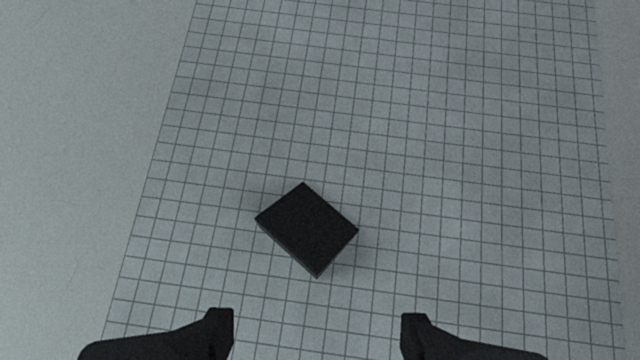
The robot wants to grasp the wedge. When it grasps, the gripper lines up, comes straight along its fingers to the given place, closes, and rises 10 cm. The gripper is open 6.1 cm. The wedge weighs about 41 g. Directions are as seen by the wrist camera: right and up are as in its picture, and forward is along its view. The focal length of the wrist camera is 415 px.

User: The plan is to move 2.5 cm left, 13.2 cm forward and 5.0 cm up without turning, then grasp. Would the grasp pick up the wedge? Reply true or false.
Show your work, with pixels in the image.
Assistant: Open fingertips: [237, 185] and [326, 187]
Their height above the table: 2.7 cm
Way in: clear.
Between the pads: nothing. They close 0.7 cm to the side of it.
Answer: false

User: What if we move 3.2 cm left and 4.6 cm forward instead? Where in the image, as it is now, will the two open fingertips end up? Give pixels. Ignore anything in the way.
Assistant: [186, 292] and [314, 295]

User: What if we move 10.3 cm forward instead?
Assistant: [268, 267] and [367, 270]

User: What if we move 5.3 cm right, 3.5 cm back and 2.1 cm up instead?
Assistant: [396, 294] and [612, 300]
